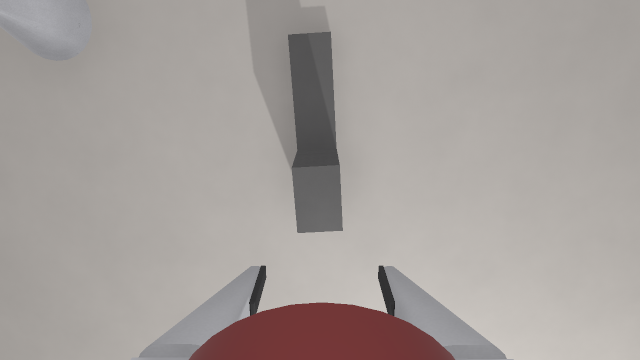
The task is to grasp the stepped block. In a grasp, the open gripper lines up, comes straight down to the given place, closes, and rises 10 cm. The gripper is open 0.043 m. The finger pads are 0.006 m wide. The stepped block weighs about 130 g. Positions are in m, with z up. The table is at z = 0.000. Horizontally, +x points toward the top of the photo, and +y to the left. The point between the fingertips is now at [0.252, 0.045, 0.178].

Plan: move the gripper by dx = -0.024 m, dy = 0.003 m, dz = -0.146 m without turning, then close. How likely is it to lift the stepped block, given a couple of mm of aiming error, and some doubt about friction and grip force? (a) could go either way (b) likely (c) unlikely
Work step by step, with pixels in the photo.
Open fingertips: [291, 198] and [344, 198]
Their height above the table: 0.032 m
Way in: clear.
The fingers overlap it by 0.036 m from their tips.
Width at the pads: 0.032 m
Once gripped, the pads press on it head-on.
Weight: about 130 g
Center of mass: [317, 163], 0.028 m horizontally from the middle of where it's gripped
The pads can hold that.
Answer: b
